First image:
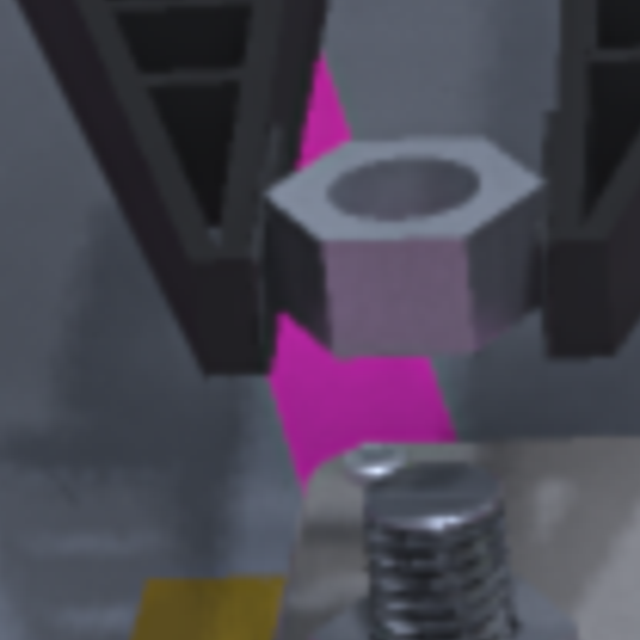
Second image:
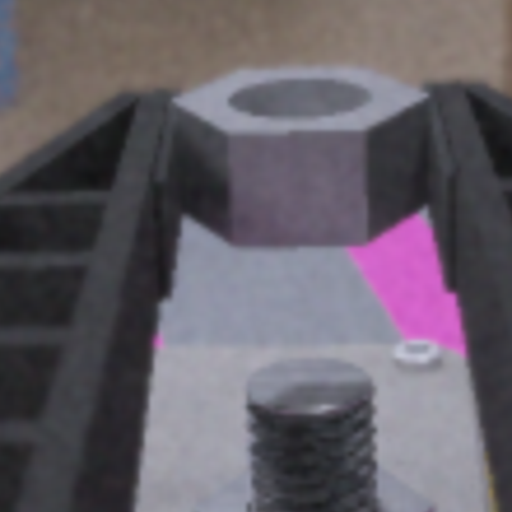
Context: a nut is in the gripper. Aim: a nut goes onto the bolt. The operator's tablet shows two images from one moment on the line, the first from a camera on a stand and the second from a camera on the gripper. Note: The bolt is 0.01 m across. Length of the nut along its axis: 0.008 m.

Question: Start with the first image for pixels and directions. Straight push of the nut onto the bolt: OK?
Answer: Yes. It's lined up and straight, so push it straight on.

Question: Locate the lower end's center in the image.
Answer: (414, 306)

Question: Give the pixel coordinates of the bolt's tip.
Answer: (431, 490)

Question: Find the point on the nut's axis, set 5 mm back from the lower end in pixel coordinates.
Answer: (408, 237)

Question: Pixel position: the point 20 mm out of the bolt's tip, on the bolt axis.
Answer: (406, 217)

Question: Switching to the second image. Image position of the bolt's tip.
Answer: (308, 381)

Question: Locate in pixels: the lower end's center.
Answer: (303, 210)

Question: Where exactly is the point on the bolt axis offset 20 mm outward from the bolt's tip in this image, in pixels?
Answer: (300, 126)

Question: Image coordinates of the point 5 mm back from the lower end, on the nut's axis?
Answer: (301, 144)

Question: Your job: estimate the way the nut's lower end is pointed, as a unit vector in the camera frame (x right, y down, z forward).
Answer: [0.03, 0.98, 0.19]

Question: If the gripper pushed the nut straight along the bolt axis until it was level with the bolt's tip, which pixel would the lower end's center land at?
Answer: (308, 381)

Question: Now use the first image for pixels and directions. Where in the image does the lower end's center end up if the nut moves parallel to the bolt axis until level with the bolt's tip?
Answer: (431, 490)
